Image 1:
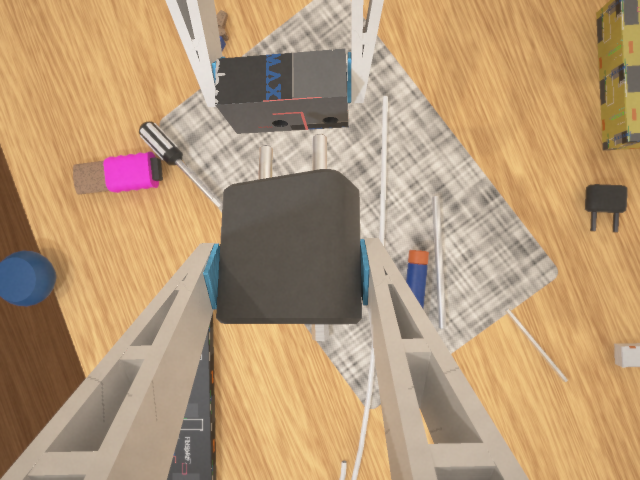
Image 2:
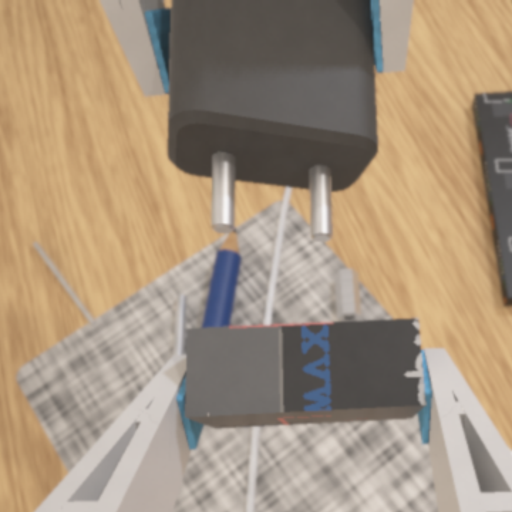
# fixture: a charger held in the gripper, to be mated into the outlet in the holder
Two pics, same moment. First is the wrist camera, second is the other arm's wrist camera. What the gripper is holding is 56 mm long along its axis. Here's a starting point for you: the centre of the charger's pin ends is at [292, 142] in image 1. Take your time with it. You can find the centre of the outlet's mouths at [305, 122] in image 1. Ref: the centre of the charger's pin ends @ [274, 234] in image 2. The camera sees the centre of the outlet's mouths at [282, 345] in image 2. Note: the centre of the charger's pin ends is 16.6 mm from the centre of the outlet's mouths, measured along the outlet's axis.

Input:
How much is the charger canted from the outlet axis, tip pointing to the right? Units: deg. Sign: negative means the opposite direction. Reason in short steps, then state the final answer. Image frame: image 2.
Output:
Tip at [274, 234]
50 mm back along its center line: [271, 6]
If it were straight, that would be at [270, 18]
The difference has a component of 1.7 px to the right
At about 4.81 px/mm, that's 1.7 / 4.81 = 0.4 mm
Its rear end leans asin(0.4 / 50) = 0° that way
Answer: 0
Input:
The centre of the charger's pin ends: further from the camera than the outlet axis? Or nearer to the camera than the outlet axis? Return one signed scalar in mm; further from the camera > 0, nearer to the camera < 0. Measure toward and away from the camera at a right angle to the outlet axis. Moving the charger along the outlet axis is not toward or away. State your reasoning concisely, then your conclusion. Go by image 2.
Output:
Image 2: tip at [274, 234], outlet at [282, 345]
Image 1: tip at [292, 142], outlet at [305, 122]
Let g be the gap along the axis, d the offset away from image 2's camera, and s the offset to the right in image 2
s ≈ -1.2 mm
In image 2 it looks 21.2 mm out along the axis: 0.97 g - 0.24 d = 21.2
In image 1 it looks 6.0 mm out along the axis: 0.9 g + 0.41 d + 0.1 s = 6.0
Solving: g = 16.6 mm, d = -21.4 mm
Answer: -21.4
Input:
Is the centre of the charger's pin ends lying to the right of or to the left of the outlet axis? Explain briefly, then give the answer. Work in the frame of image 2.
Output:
Tip at [274, 234], outlet at [282, 345]
Gap along the axis ≈ 16.6 mm
Pushed straight in, it lands at [275, 317]
Its miss has a component of 6.0 px to the left
Scale that way ≈ 4.96 px/mm
Offset = 6.0 / 4.96 = 1.2 mm
Answer: Left
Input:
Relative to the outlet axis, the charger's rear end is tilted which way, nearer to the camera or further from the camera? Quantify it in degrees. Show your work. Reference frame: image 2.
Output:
Tip at [274, 234]
50 mm back along its center line: [271, 6]
If it were straight, that would be at [270, 18]
The difference has a component of 13.0 px nearer to the camera
At about 3.88 px/mm, that's 13.0 / 3.88 = 3.4 mm
Its rear end leans asin(3.4 / 50) = 4° that way, so its tip points further from the camera
Answer: Nearer, 4 degrees
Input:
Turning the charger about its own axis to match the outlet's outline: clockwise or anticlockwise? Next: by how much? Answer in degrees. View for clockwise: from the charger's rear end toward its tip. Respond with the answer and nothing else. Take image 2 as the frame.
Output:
Clockwise, 18 degrees
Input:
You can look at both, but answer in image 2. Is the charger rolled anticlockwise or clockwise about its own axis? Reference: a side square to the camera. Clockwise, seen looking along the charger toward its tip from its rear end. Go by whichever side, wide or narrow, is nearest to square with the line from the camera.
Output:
Anticlockwise
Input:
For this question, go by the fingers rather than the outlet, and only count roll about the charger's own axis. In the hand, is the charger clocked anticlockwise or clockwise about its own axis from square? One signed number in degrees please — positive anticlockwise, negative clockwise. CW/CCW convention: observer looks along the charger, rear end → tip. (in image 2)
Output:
23
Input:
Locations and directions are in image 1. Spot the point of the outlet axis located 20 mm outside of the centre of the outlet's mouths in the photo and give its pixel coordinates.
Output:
[305, 173]
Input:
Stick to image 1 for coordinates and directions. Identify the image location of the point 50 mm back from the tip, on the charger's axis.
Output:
[289, 303]
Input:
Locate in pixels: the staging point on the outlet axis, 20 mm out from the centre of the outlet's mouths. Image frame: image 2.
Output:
[280, 261]
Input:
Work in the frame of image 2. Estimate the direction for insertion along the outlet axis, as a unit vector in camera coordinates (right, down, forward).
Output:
[0.05, 0.97, -0.24]
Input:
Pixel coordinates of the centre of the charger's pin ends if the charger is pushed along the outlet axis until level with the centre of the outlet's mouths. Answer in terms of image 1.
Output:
[291, 92]
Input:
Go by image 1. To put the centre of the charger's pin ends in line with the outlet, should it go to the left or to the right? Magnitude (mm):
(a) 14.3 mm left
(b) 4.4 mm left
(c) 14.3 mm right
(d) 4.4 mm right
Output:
d
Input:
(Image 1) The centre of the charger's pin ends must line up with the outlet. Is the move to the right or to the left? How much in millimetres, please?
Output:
Right, 4.4 mm
